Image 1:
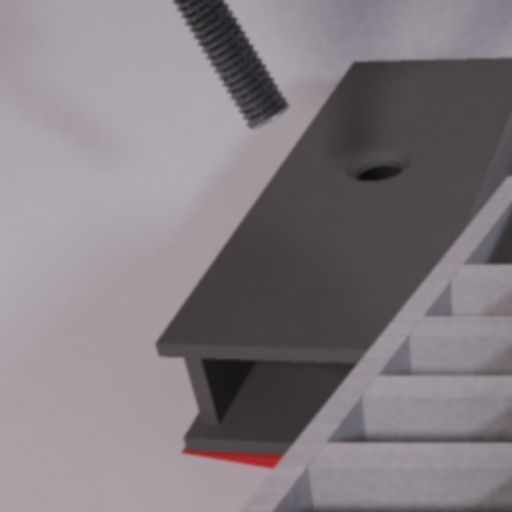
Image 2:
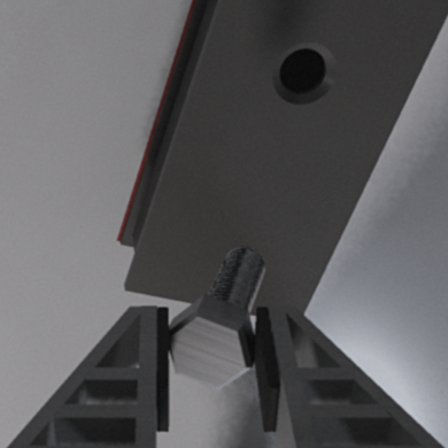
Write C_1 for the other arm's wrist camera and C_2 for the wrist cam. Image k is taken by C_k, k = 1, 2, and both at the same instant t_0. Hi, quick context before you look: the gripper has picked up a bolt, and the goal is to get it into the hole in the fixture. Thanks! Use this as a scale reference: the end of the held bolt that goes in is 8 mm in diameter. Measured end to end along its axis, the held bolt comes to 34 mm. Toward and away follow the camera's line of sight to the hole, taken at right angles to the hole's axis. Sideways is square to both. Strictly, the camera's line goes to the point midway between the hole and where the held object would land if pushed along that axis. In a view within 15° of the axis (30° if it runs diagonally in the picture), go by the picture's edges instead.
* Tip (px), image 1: [269, 117]
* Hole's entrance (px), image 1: [378, 165]
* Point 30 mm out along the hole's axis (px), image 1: [352, 23]
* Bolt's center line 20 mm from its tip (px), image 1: [205, 12]
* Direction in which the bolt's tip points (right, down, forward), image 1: [0.46, 0.84, 0.31]
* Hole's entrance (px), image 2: [304, 74]
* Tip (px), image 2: [245, 264]
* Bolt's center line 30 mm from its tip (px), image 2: [212, 341]
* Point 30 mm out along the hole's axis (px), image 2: [344, 140]
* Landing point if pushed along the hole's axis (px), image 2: [225, 197]
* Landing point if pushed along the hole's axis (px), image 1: [298, 247]
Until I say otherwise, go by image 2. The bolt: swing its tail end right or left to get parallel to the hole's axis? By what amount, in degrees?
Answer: Right, 14 degrees
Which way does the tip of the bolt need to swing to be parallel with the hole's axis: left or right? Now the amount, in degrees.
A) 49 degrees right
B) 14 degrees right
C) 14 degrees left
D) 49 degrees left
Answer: C
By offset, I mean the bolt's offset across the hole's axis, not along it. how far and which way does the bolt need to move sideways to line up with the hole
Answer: 24 mm right
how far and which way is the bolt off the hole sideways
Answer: 24 mm left
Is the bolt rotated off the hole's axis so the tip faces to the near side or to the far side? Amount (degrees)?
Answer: Far side, 17 degrees
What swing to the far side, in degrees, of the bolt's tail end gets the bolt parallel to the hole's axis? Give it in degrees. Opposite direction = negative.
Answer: 17
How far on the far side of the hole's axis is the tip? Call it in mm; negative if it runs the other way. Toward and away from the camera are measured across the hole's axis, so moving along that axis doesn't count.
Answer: 18
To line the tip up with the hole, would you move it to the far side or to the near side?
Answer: Near side
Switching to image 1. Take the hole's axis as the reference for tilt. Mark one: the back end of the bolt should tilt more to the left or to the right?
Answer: right
